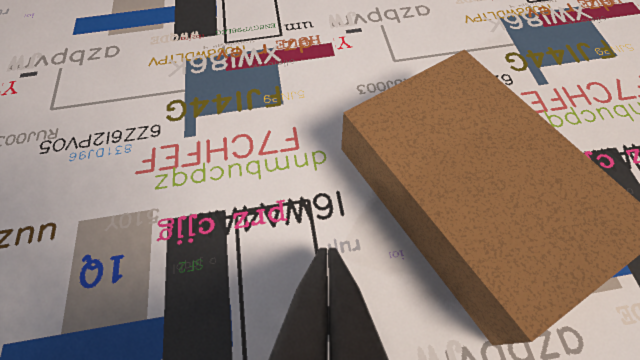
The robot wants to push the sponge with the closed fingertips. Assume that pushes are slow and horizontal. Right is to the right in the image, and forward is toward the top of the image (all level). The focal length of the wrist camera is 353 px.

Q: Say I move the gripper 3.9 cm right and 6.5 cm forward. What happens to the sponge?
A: It slides, and turns clockwise by about 30° (seen from above).
